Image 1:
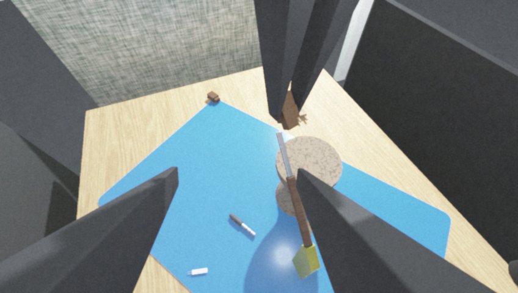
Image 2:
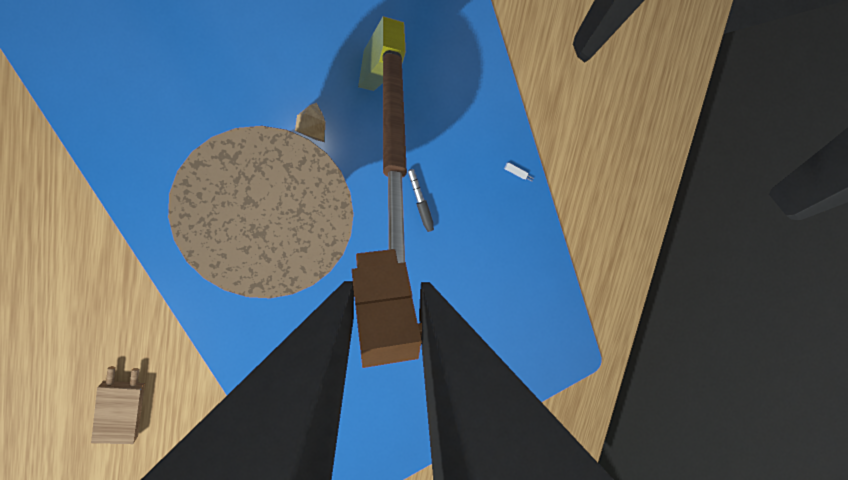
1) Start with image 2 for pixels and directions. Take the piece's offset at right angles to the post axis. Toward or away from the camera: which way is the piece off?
Toward the camera
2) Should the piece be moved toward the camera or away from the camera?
away from the camera
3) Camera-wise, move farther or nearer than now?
Farther
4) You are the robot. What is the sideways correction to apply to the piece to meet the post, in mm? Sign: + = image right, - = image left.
+7.6 mm
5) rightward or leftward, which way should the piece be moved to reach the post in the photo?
rightward
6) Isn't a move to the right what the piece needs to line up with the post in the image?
Yes
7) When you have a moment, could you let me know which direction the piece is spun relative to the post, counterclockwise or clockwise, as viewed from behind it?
Counterclockwise
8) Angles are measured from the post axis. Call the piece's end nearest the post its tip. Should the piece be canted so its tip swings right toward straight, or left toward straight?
Right
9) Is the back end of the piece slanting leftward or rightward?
It slants rightward.
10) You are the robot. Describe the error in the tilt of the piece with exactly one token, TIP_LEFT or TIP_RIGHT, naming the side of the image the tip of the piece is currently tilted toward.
TIP_LEFT
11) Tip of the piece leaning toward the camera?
No
